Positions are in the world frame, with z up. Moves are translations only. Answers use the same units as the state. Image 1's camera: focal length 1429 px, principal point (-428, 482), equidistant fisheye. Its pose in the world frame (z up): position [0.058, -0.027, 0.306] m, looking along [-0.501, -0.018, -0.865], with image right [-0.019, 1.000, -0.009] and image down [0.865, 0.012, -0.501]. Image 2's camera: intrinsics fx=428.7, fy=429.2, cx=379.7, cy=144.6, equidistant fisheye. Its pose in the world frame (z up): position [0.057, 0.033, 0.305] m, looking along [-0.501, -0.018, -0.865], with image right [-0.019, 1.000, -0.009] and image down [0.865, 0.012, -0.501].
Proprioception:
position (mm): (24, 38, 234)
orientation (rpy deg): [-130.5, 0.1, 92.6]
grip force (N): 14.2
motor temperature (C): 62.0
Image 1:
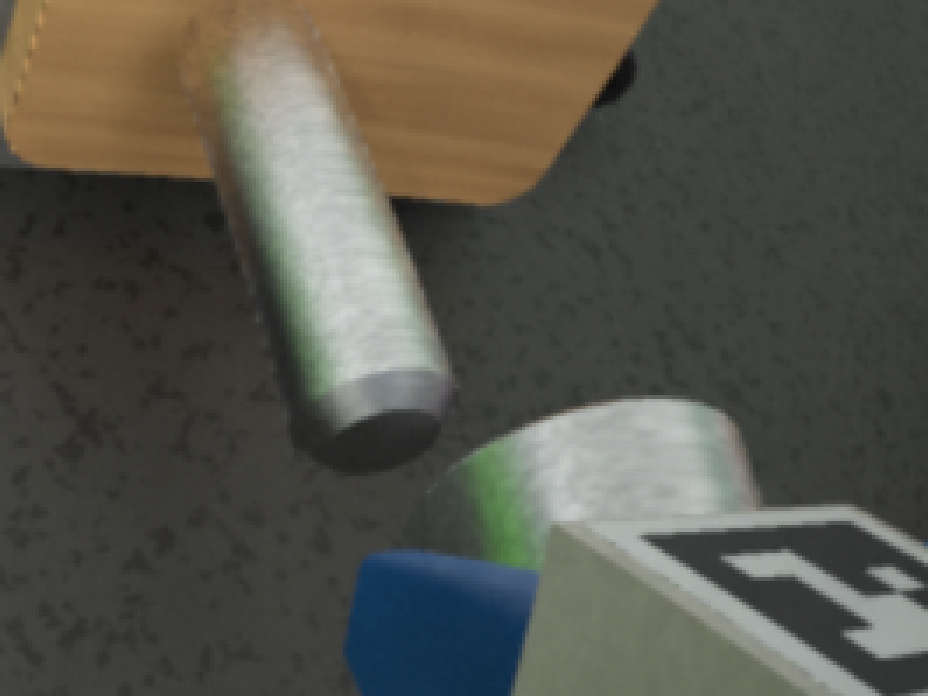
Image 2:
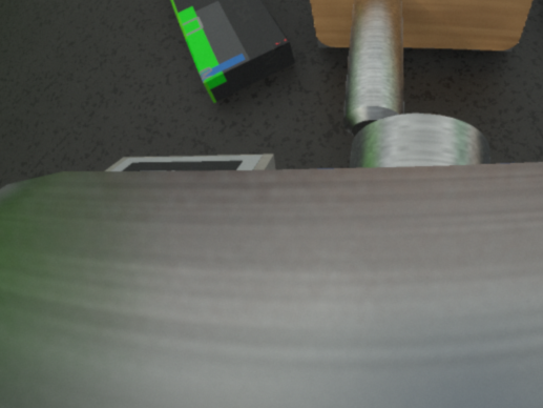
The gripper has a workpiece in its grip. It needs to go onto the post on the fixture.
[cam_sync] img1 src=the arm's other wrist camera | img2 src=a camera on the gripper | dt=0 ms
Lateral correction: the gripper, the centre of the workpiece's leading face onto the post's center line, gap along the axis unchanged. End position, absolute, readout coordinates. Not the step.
(24, 29, 226)
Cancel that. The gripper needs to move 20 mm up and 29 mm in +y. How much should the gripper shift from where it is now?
(0, 29, 20)
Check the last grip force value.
14.2 N
